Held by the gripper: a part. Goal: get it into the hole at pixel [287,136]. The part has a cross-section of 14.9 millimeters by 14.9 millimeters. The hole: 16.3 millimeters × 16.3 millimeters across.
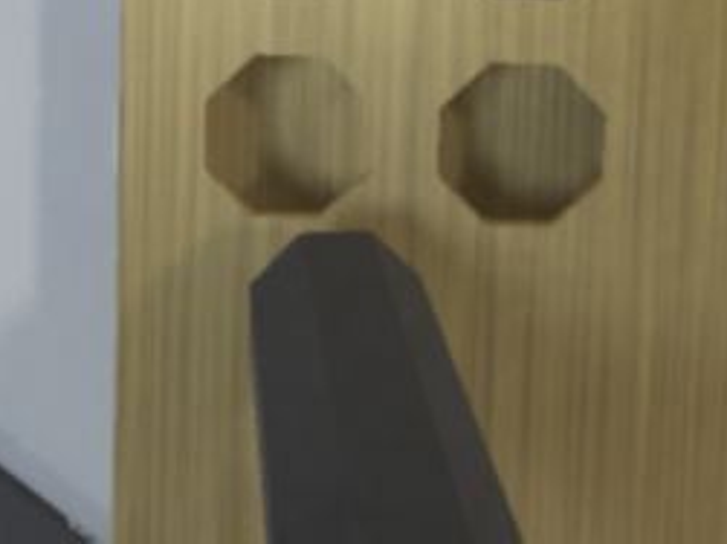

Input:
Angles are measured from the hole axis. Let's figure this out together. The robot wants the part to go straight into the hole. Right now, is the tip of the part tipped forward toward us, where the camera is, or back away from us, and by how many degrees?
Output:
Back away from us, 4 degrees.
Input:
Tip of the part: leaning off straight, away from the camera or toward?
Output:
Away
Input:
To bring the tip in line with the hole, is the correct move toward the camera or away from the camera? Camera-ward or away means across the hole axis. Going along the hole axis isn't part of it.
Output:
Toward
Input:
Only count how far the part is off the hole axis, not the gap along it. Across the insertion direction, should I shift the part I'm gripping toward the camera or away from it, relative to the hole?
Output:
I should shift it toward the camera.
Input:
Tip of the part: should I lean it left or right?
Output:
Right.
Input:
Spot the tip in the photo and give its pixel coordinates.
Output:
(335, 315)
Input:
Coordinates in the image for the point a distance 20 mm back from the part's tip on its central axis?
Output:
(355, 401)
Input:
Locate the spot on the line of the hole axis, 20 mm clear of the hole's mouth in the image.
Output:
(268, 198)
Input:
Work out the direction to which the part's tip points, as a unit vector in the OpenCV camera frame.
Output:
[-0.14, -0.08, 0.99]
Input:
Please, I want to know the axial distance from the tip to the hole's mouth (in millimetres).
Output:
21.9
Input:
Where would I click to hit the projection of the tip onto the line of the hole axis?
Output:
(266, 205)
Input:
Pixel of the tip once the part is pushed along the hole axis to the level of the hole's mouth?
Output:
(348, 234)
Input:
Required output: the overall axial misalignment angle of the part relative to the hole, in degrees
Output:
8
